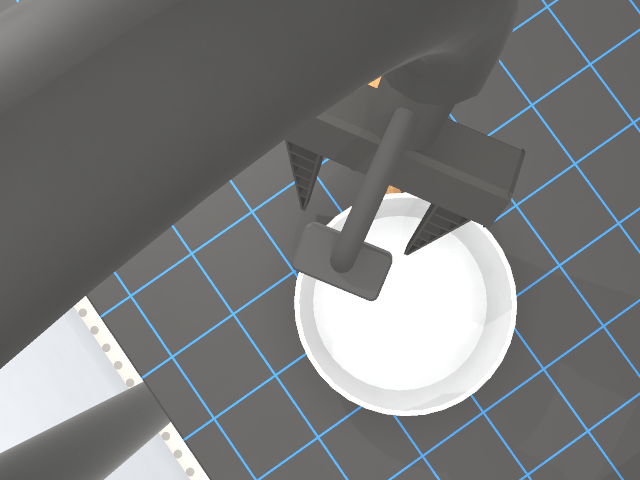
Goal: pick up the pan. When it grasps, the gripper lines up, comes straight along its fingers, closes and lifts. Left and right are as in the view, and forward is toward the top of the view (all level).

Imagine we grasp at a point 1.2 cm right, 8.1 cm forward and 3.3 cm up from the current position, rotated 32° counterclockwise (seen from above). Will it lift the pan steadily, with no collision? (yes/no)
no
